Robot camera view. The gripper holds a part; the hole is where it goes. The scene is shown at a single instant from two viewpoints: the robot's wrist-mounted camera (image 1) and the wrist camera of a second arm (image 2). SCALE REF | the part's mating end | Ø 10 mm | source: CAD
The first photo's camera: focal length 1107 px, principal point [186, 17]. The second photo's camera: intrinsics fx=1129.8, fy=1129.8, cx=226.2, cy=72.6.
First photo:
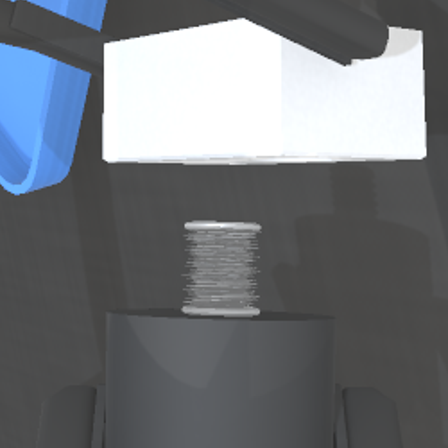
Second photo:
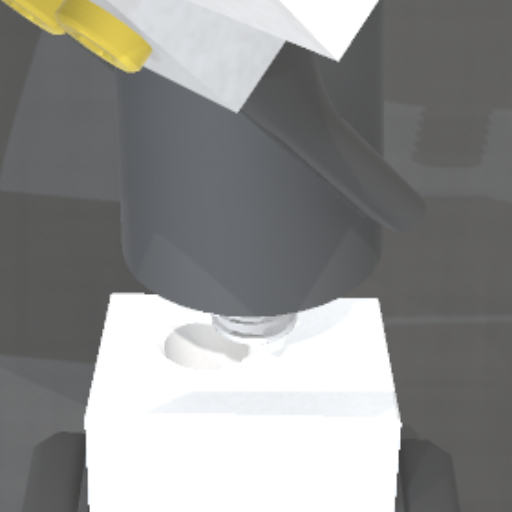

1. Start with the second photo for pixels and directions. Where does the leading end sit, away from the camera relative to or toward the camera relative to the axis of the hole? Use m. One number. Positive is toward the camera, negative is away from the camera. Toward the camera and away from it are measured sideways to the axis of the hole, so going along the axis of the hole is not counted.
0.0074
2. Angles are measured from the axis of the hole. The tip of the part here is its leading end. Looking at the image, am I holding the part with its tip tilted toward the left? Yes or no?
No
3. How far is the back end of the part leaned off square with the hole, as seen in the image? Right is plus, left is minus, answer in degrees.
-2°
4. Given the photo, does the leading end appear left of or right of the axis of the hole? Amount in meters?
0.0055 m right
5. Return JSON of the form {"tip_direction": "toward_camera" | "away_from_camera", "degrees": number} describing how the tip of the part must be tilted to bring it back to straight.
{"tip_direction": "toward_camera", "degrees": 3}
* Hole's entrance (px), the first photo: [294, 160]
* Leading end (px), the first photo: [222, 223]
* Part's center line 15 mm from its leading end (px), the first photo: [220, 347]
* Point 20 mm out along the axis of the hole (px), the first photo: [297, 322]
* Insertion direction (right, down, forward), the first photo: [0.00, -0.99, 0.16]
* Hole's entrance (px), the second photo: [206, 339]
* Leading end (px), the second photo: [254, 319]
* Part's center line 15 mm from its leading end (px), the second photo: [251, 205]
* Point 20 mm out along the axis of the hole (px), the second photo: [206, 192]
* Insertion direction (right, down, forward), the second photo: [-0.01, 0.93, 0.37]
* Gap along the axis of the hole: 0.0079 m
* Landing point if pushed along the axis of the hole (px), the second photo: [252, 377]
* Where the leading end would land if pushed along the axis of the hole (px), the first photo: [222, 160]
